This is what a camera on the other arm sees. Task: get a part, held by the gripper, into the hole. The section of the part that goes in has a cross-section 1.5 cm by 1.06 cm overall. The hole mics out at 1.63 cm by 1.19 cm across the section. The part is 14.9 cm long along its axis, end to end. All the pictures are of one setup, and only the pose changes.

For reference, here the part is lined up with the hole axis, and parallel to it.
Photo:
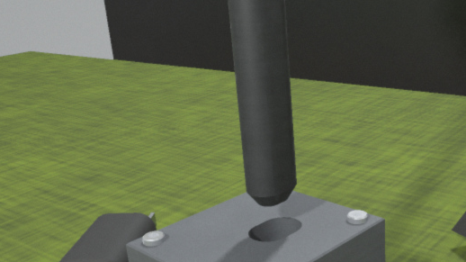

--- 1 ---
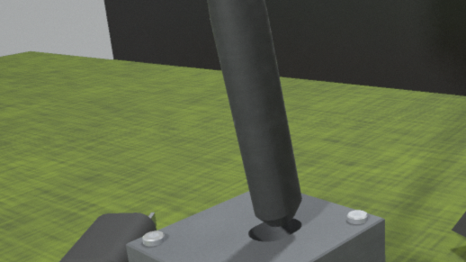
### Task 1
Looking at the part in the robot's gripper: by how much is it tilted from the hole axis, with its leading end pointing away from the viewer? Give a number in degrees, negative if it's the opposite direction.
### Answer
6

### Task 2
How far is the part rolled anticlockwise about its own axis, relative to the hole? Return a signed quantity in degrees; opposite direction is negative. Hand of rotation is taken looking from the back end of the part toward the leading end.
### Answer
10

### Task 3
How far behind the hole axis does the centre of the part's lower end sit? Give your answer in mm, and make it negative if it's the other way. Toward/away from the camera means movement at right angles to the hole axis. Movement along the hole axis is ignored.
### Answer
-1.9

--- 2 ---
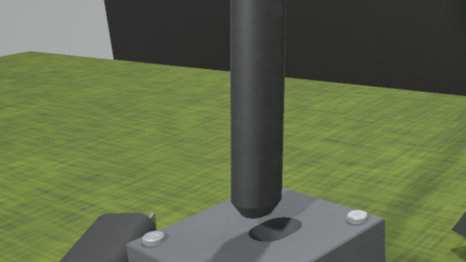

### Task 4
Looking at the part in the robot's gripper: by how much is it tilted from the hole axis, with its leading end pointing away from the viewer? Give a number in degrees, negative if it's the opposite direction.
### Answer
-3

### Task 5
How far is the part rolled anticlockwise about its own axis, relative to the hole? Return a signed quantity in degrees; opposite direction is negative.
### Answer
0

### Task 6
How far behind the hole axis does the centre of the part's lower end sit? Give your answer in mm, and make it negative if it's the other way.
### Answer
-0.8

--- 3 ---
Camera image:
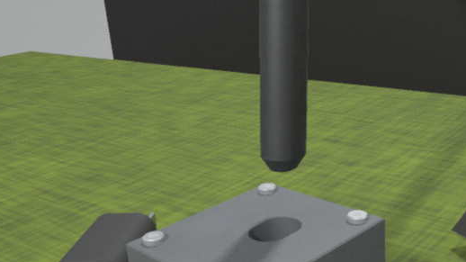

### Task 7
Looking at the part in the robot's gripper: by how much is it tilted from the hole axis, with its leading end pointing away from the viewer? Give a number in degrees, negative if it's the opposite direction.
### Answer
-4

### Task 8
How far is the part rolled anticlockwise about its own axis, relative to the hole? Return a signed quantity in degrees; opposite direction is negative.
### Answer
11

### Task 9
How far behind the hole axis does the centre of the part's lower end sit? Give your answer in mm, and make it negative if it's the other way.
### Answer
10.7

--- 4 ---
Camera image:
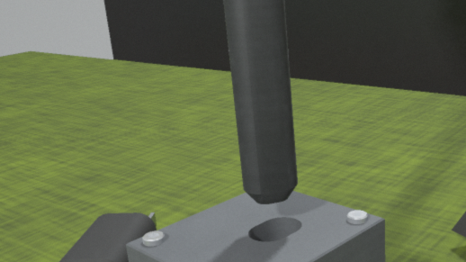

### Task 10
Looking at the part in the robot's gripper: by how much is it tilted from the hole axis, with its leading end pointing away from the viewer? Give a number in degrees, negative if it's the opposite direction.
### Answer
-1

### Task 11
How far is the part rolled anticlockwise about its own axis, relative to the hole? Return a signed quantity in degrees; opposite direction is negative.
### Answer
-30

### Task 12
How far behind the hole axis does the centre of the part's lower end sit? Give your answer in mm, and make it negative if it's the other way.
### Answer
0.3

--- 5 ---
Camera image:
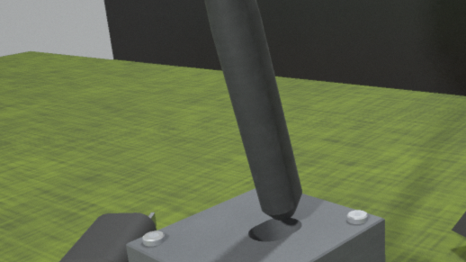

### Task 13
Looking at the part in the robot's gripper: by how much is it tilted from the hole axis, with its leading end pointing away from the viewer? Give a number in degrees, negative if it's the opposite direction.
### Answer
9

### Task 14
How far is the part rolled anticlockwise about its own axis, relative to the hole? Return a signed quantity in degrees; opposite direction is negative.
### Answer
26

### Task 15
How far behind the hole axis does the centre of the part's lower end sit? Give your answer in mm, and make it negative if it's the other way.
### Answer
4.6

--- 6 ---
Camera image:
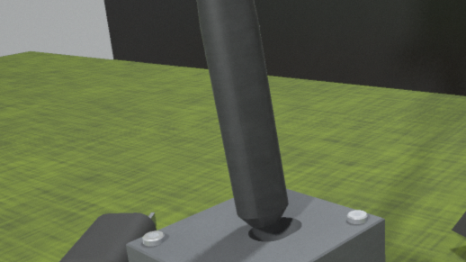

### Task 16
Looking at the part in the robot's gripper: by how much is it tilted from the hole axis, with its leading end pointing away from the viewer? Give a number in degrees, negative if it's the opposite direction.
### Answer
-1

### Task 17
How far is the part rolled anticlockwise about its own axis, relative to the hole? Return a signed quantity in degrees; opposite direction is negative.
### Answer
-18

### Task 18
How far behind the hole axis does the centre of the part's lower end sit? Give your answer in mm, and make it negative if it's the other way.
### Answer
2.9

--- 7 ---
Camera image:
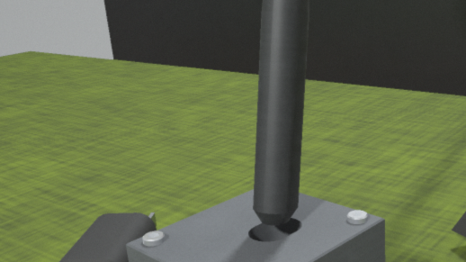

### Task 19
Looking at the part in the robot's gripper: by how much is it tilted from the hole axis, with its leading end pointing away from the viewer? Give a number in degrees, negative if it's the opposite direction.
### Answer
-9

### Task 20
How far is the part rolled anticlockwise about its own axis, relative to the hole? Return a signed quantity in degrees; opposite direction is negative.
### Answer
19

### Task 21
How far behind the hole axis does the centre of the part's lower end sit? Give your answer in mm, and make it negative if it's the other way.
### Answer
0.6
